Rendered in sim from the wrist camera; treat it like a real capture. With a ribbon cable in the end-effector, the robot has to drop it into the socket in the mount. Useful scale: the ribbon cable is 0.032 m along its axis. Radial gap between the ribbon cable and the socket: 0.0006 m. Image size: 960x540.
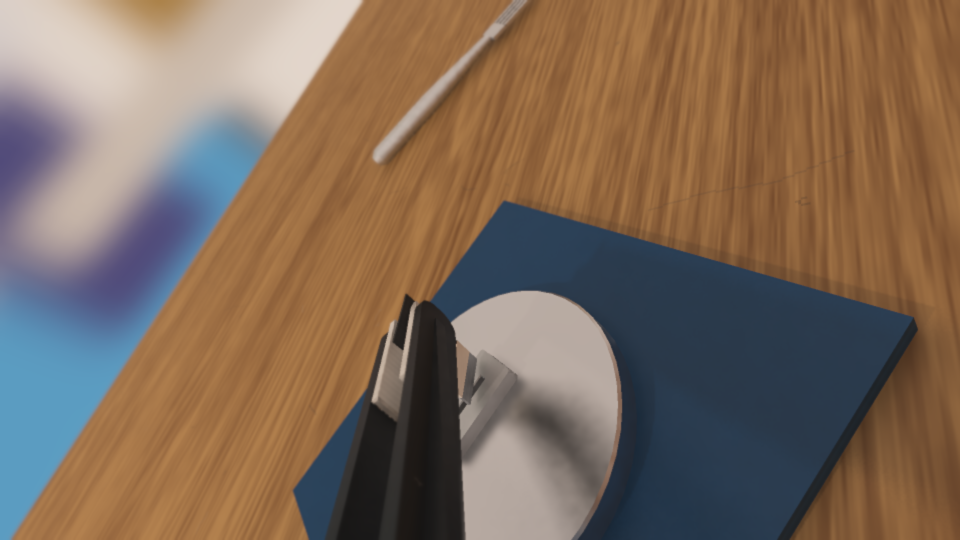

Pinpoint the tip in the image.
(472, 381)
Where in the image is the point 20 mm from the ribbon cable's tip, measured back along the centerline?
(429, 343)
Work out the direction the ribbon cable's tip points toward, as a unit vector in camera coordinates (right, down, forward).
[0.53, 0.60, 0.60]
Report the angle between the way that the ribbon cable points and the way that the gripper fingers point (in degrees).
71
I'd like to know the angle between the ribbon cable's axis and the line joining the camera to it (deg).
45
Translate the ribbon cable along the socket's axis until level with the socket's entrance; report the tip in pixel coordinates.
(476, 383)
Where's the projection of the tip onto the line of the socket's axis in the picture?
(462, 398)
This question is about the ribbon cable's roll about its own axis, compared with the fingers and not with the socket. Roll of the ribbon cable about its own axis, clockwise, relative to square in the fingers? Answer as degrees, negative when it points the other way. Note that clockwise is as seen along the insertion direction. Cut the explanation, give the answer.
+27
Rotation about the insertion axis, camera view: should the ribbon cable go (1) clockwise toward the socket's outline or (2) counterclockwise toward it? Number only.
1
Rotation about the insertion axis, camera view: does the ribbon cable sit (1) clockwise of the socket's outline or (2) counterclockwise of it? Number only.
2
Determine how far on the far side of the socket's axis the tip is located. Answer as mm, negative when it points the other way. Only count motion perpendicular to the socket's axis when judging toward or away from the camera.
-0.3
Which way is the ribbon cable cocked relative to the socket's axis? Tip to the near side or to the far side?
Far side
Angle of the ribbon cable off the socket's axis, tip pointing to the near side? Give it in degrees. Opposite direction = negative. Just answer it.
-5
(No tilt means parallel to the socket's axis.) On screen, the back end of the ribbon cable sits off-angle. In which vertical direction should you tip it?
Down
